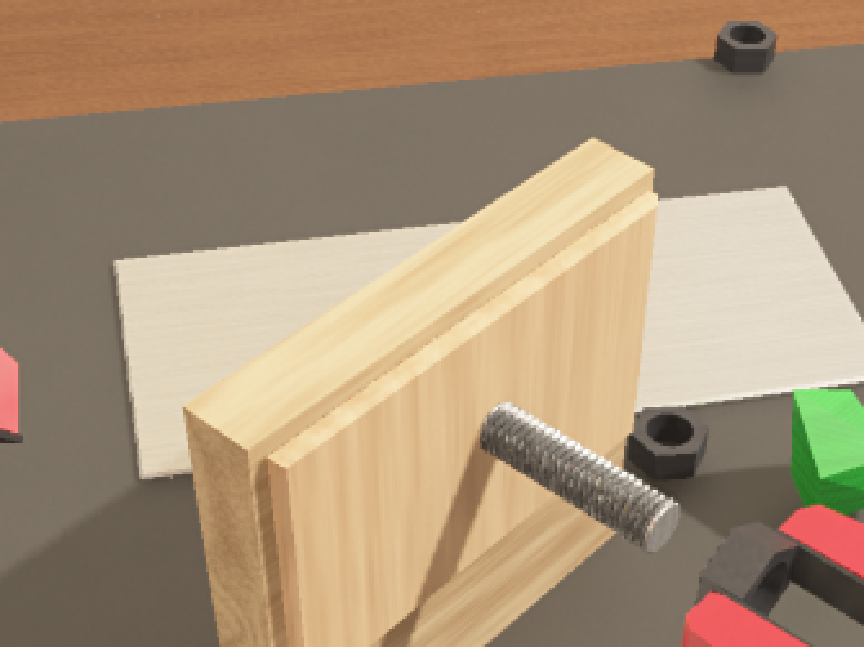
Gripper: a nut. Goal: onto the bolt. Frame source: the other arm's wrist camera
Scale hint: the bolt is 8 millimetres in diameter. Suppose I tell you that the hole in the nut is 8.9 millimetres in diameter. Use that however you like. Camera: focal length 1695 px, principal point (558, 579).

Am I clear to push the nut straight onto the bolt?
Yes. It's lined up and straight, so push it straight on.
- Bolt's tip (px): (663, 528)
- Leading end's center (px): (724, 565)
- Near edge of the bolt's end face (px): (654, 523)
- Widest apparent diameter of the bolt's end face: 57 px
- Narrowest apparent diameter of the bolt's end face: 21 px
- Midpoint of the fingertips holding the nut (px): (741, 575)
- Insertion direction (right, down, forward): [-0.77, -0.50, 0.40]
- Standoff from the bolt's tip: 10.2 mm
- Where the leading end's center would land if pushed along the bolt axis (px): (663, 527)
